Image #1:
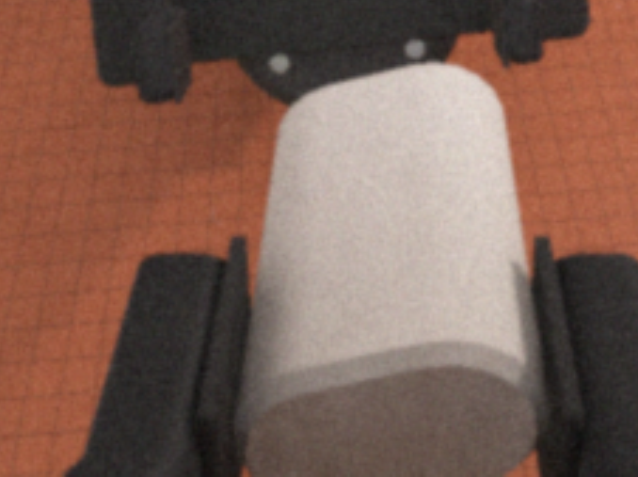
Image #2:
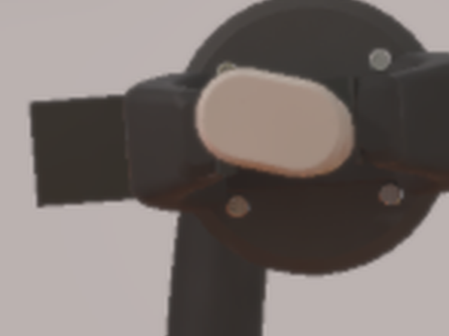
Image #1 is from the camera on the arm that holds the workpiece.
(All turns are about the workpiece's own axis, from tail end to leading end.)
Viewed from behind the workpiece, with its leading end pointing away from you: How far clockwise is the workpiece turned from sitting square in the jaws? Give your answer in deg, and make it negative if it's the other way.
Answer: -16

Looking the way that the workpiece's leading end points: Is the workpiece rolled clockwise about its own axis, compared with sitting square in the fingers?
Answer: No

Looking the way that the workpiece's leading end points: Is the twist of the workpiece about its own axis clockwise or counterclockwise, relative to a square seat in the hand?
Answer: Counterclockwise

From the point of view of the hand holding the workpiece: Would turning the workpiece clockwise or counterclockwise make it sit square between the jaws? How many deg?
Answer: 16° clockwise
